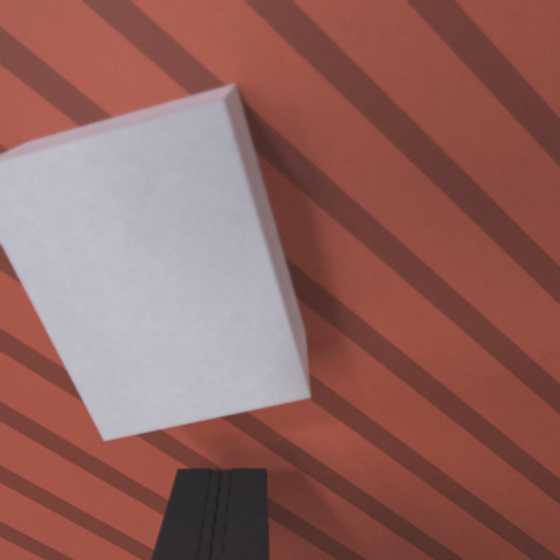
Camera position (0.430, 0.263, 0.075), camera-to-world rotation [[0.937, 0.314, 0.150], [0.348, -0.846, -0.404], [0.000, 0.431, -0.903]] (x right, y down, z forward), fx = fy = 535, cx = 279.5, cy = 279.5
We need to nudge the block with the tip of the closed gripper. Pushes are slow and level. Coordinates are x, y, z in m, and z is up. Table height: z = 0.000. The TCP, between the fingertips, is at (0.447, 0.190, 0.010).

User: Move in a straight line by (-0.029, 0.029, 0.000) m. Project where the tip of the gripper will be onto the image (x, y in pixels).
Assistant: (92, 320)

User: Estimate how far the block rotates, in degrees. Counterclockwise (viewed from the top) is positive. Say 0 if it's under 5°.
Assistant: -31
